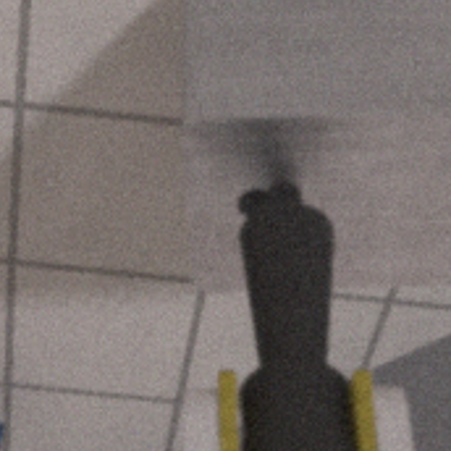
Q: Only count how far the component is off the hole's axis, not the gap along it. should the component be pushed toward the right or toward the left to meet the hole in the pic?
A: toward the left
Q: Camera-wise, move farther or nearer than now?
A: Farther
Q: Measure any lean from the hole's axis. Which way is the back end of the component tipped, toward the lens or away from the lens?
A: Toward the lens
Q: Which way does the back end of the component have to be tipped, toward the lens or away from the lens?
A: Away from the lens
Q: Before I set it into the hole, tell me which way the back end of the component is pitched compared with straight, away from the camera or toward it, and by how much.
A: Toward the camera by 3°
